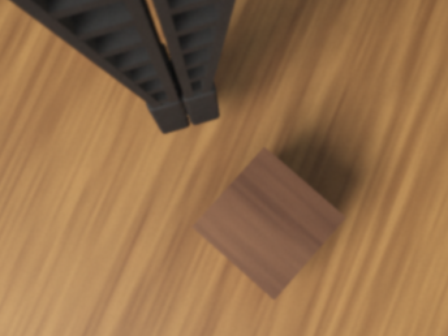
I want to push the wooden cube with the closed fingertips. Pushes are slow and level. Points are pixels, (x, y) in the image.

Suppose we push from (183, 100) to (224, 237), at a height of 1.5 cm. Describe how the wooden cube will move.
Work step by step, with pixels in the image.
In the image, it goes mostly down.
The center of mass is at (267, 226).
The push's line passes left of the center of mass.
Pushing down, left of the center of mass, turns it counterclockwise.
Answer: It slides, and turns counterclockwise by about 30° (seen from above).
